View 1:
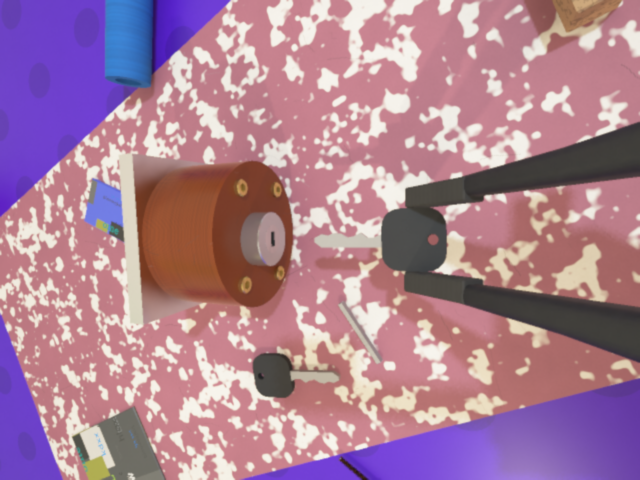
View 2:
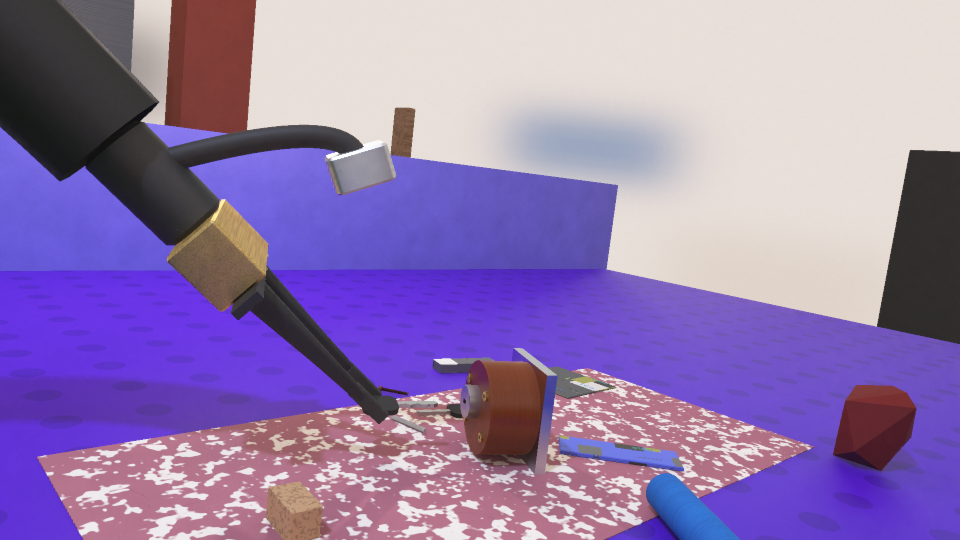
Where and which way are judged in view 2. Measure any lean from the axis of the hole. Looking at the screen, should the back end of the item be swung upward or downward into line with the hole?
upward
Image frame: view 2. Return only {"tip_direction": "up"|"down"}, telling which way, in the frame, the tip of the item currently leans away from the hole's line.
{"tip_direction": "up"}
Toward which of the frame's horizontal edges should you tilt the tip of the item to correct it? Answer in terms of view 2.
Toward the bottom edge
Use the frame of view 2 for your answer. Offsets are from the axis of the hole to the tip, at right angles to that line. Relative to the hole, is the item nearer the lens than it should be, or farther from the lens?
Farther
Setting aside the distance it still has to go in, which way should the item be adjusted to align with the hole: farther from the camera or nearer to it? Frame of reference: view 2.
Nearer
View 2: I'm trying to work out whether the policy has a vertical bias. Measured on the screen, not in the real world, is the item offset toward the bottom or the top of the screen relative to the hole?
Bottom
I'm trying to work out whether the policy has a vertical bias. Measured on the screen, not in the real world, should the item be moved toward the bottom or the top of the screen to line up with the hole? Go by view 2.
Top
